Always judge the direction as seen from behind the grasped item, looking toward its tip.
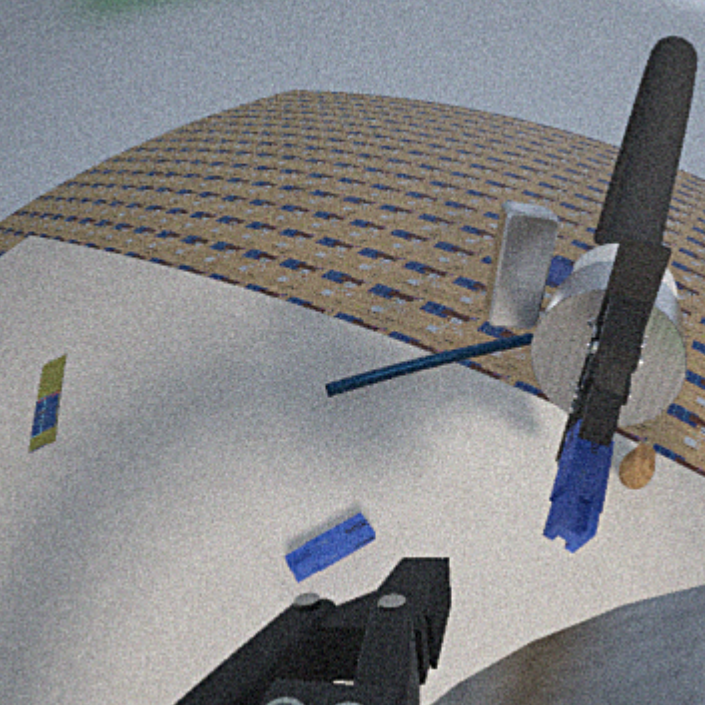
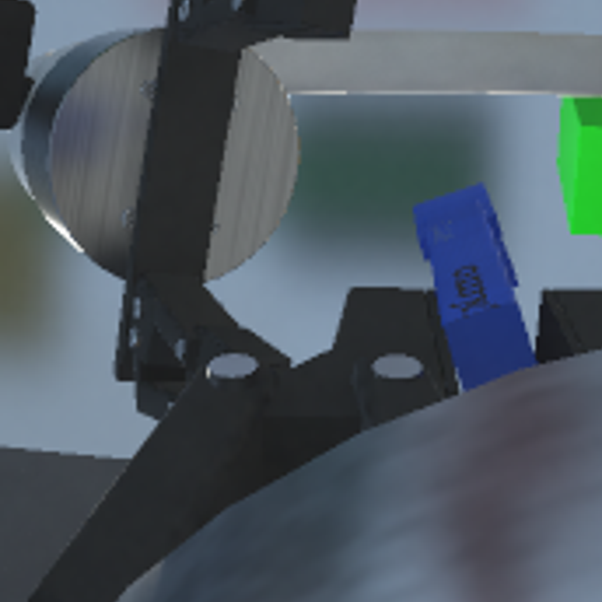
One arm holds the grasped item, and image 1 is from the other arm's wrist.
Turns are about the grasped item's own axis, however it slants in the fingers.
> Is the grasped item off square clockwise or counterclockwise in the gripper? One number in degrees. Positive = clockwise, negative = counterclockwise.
-21
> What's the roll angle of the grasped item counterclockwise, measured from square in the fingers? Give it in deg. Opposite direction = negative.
21
